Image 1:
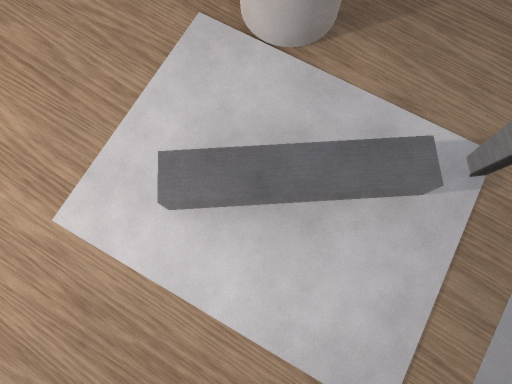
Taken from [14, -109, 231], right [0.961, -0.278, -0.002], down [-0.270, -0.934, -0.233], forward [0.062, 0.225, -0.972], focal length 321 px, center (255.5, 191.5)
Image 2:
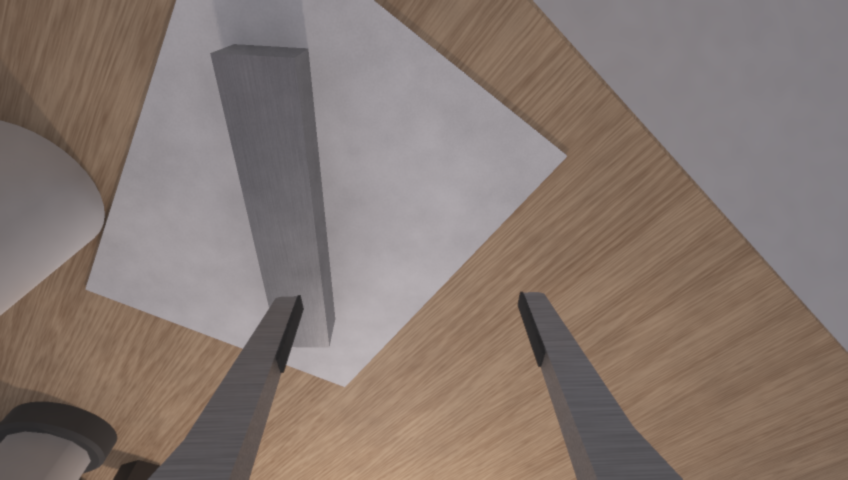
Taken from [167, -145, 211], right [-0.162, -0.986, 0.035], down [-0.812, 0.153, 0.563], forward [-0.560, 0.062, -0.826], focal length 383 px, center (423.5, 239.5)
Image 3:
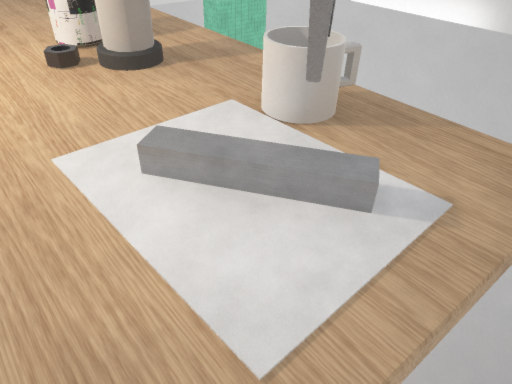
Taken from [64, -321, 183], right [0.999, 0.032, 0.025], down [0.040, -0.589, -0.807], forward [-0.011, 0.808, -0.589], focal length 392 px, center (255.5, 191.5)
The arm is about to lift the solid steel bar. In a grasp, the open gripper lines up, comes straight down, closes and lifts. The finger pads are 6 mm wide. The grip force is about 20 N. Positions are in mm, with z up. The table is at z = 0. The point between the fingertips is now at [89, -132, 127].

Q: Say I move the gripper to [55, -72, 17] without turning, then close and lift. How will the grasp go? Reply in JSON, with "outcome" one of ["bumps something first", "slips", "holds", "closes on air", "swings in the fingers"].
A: {"outcome": "bumps something first"}
